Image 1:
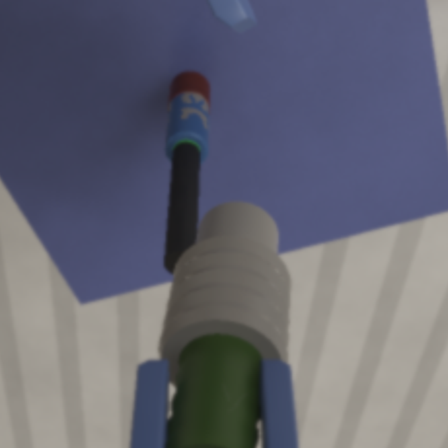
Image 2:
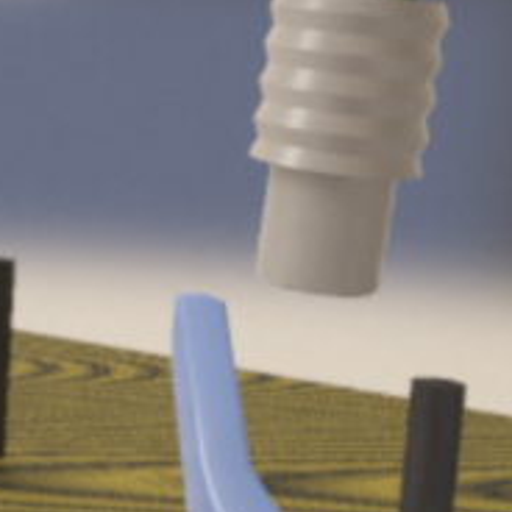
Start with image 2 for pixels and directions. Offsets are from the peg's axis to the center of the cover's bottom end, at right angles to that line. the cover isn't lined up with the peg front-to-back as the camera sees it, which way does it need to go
back, away from the camera
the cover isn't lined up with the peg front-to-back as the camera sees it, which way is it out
forward, toward the camera
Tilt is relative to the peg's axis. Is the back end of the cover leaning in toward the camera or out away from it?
toward
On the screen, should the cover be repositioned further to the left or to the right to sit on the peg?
It should be repositioned further to the right.
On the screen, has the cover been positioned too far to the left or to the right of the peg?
It has been positioned too far to the left.
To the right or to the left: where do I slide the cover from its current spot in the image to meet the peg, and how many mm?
To the right, 14 mm
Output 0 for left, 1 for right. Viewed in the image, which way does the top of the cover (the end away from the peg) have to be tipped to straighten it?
0
